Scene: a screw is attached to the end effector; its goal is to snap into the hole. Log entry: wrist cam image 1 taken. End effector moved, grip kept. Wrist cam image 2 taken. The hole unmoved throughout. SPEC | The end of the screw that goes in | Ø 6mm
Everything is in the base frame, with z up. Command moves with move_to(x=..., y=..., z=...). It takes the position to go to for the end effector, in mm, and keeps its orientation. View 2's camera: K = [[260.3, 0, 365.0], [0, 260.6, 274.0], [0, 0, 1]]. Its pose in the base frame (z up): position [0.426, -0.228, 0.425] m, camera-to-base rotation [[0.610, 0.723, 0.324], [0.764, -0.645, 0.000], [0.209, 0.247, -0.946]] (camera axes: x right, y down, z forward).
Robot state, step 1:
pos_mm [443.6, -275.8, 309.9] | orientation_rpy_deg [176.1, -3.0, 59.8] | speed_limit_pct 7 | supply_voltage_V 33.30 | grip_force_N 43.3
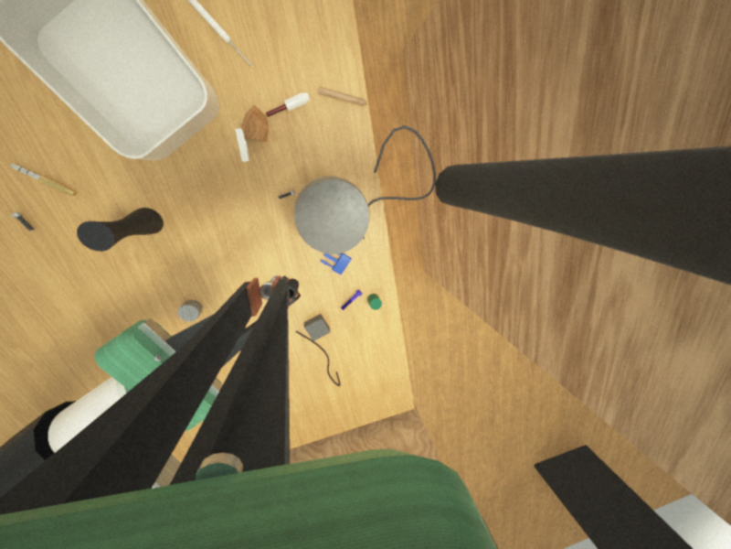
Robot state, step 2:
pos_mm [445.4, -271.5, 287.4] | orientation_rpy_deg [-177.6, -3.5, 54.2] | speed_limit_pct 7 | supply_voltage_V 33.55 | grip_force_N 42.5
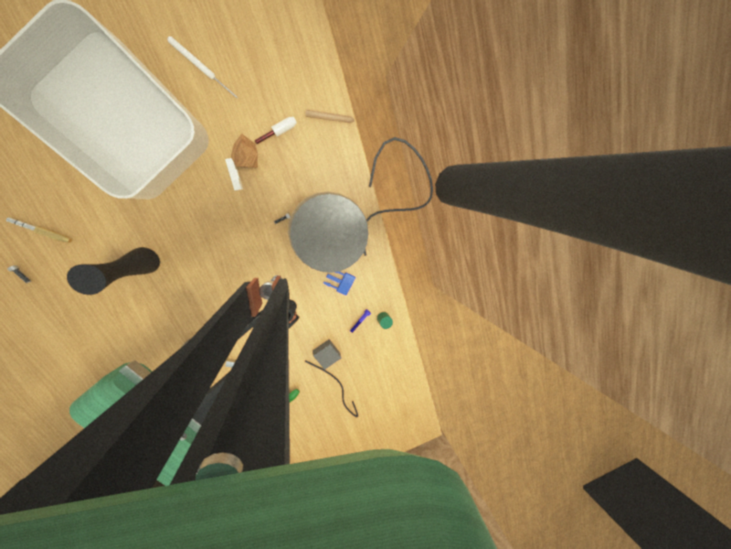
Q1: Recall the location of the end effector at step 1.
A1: [443.6, -275.8, 309.9]

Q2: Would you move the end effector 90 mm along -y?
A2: move_to(x=445.4, y=-361.5, z=287.4)
